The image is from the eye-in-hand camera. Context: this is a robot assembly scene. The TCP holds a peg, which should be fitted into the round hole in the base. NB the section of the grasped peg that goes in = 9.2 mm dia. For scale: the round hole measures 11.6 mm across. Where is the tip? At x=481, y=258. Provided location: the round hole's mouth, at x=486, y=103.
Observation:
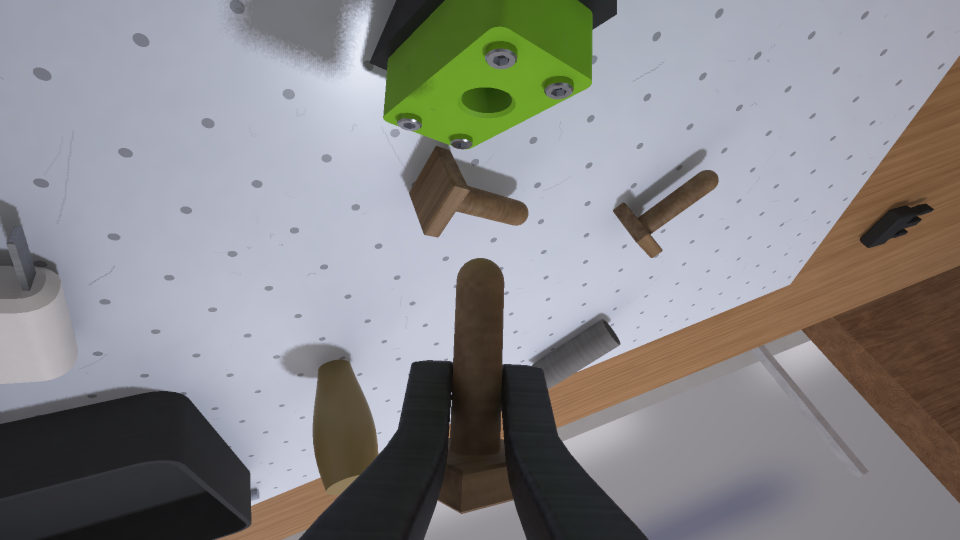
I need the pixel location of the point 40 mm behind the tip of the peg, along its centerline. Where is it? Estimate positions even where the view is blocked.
x=473, y=478
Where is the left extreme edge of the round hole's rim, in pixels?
x=461, y=102
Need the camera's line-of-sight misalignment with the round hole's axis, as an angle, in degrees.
60°
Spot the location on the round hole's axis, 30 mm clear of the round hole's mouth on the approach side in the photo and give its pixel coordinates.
x=480, y=232
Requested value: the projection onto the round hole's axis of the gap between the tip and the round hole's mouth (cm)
3.8 cm
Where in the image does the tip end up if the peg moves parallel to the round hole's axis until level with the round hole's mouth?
x=489, y=78
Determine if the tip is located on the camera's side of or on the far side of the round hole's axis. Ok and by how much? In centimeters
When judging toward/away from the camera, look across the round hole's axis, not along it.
camera's side, 1.0 cm
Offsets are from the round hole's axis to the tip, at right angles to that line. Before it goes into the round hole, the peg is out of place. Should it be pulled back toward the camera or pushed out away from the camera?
Pushed out
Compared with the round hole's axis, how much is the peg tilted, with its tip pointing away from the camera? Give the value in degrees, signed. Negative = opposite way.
0
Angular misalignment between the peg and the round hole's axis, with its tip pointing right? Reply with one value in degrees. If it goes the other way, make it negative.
-1
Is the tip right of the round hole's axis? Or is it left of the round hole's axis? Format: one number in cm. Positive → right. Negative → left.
0.0
